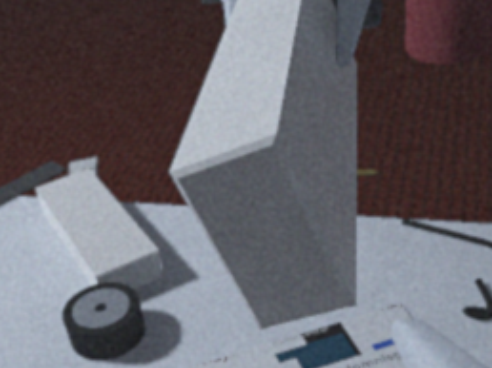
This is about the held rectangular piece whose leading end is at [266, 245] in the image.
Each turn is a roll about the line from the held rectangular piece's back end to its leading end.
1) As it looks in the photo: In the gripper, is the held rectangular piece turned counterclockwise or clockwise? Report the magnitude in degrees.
Counterclockwise, 19 degrees
